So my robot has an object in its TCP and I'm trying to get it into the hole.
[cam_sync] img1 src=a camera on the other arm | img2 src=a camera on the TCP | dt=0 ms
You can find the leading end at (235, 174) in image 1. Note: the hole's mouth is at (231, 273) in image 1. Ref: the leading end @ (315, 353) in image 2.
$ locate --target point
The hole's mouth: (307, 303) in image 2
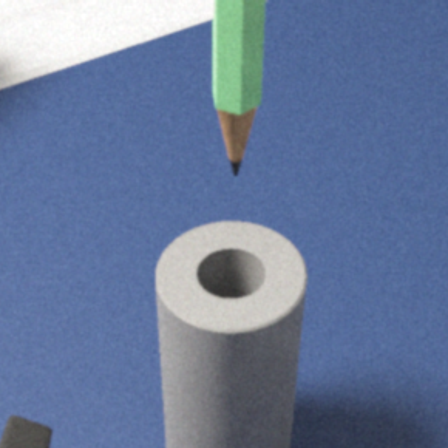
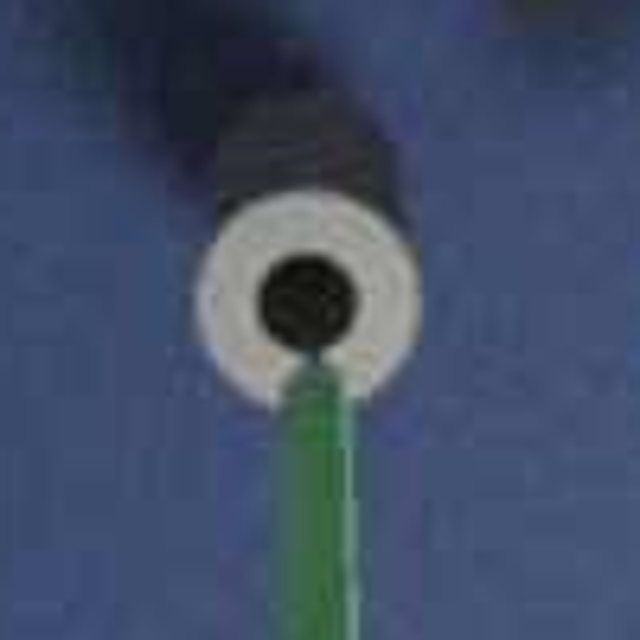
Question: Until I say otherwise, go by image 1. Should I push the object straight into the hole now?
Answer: Yes. It's lined up and straight, so slide it straight in.
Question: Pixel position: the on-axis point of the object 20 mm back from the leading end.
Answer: (237, 55)
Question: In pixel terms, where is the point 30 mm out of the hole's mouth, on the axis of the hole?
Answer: (233, 123)
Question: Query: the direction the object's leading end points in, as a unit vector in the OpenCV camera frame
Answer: [0.04, 0.56, 0.83]
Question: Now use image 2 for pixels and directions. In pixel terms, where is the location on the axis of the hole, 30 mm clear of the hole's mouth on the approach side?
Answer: (306, 389)
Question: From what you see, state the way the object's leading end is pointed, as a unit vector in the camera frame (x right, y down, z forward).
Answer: [0.00, -0.49, 0.87]
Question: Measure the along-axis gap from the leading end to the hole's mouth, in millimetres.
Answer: 22.0 mm
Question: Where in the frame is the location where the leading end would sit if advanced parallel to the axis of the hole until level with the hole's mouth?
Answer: (315, 293)
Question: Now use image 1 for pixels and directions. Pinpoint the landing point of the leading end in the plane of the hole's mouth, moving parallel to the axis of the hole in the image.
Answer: (233, 279)
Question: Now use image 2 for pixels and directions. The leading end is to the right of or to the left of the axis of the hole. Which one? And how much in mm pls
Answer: Right, 0.9 mm
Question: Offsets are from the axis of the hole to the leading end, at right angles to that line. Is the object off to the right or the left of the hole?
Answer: It's off to the right.
